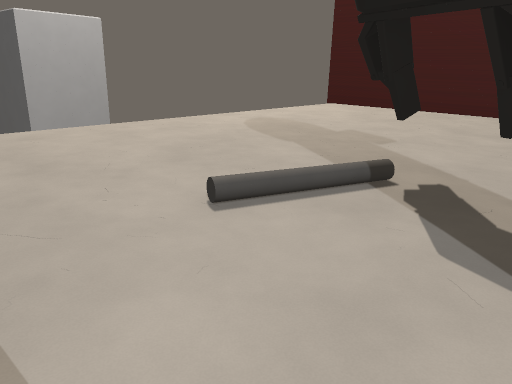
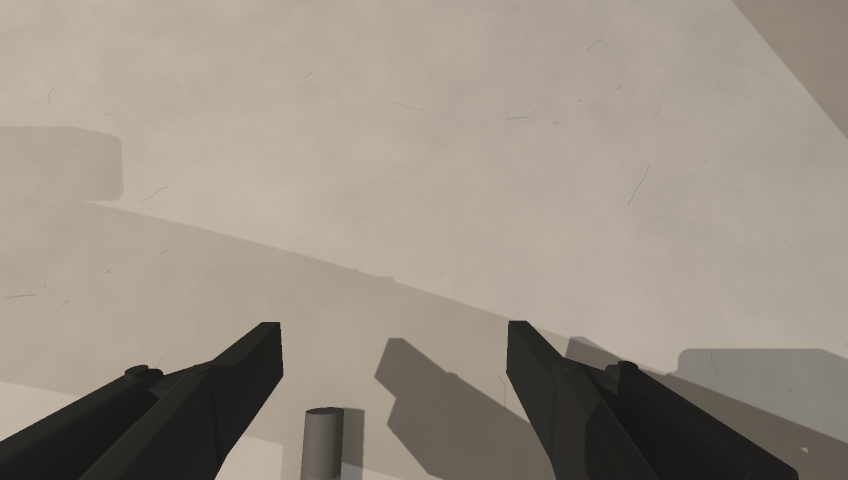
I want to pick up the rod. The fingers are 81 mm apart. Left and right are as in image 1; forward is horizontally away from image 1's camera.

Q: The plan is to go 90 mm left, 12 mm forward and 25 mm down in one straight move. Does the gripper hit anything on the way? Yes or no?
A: No
